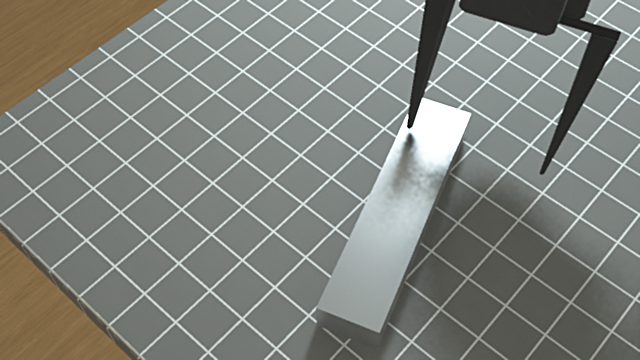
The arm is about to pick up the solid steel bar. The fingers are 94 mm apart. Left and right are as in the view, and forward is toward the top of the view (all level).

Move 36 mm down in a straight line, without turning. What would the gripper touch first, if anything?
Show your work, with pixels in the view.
Path of the gripper's tip: (474, 149) to (466, 178)
Height above the table: 33 mm to -3 mm
After 4 mm, a finger hits the solid steel bar at (412, 130).
Answer: The solid steel bar
